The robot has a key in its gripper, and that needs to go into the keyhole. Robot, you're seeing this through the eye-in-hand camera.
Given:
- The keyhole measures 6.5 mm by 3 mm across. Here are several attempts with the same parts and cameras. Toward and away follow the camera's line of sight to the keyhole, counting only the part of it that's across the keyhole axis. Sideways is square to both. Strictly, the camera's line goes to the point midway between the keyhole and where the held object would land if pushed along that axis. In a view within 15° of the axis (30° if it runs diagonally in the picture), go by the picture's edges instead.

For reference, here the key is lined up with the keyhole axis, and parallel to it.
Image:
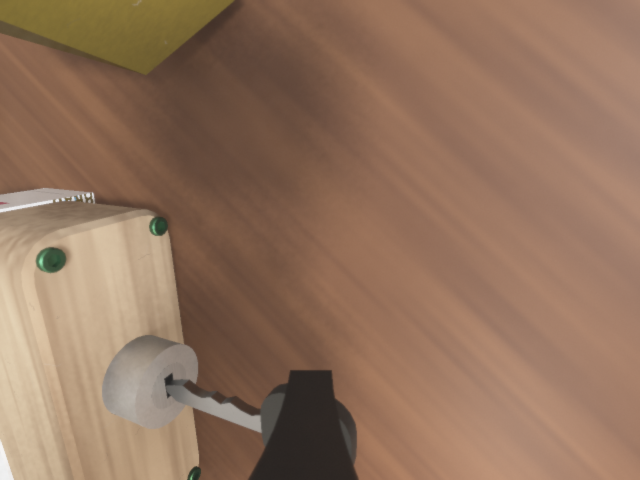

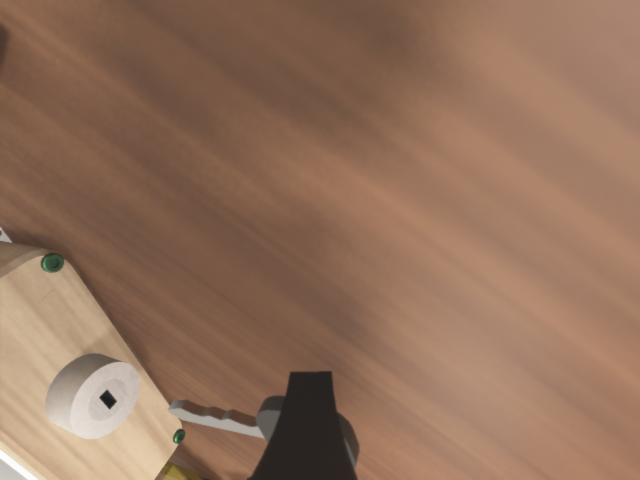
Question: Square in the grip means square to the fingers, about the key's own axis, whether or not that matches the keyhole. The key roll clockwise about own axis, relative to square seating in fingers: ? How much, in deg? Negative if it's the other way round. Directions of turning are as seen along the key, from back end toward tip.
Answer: -18
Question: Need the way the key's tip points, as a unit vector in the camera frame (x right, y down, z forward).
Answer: [-0.91, 0.03, 0.41]
